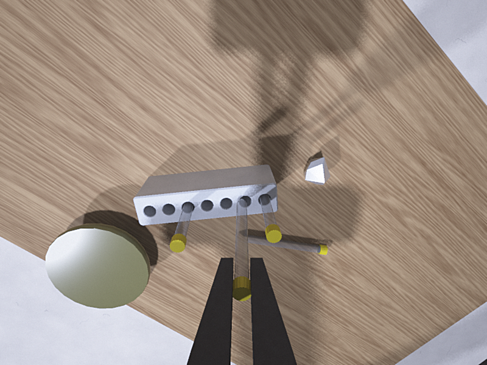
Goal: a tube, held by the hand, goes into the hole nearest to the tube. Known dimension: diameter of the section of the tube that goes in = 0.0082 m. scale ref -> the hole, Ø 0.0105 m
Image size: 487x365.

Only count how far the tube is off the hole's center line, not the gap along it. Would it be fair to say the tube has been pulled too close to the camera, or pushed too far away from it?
pulled
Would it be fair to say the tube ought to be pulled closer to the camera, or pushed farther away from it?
pushed
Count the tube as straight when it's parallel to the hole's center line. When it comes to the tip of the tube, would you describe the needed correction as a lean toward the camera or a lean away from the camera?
Away
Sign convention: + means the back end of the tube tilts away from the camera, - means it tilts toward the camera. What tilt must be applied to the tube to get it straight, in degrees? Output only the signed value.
-3
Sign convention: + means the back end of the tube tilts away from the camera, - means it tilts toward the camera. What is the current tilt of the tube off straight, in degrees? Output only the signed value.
+3
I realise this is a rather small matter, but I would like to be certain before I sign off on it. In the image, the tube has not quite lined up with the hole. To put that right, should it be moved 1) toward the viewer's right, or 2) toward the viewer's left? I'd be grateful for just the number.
1
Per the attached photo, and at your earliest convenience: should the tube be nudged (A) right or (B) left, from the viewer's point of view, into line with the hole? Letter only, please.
A
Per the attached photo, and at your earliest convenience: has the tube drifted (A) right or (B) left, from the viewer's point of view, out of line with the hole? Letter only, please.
B
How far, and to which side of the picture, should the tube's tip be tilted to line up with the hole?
3° to the left
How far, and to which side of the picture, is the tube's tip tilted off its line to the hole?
3° to the right
